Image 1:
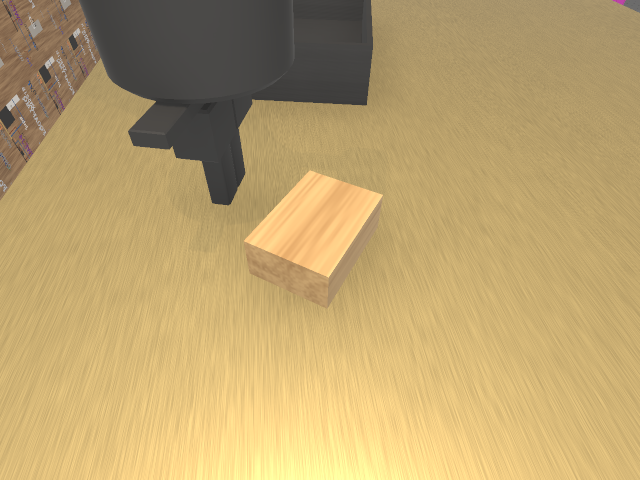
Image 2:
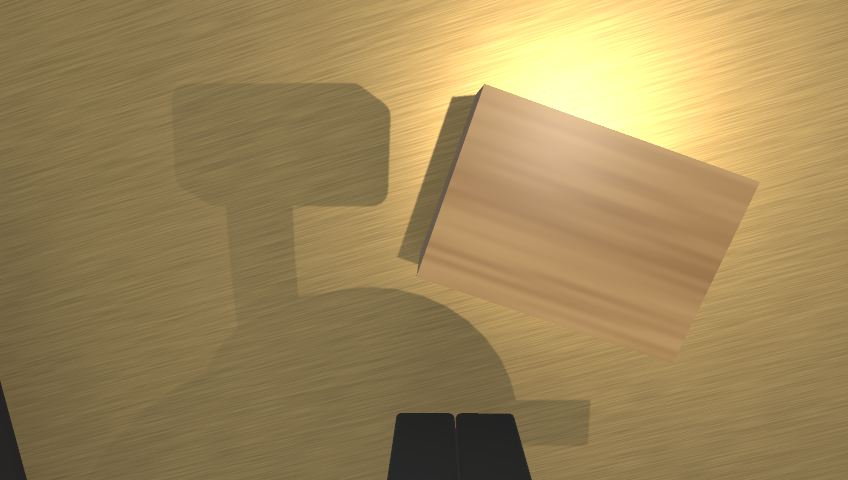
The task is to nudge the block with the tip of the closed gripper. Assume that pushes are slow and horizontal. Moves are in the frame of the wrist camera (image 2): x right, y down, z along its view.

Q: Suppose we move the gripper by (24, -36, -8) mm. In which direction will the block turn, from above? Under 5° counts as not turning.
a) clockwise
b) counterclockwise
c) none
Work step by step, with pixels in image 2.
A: The push goes from (454, 429) to (564, 278).
In image 2, it goes mostly up.
The center of mass is at (569, 222).
The push's line passes right of the center of mass.
Pushing up, right of the center of mass, turns it counterclockwise.
Answer: b
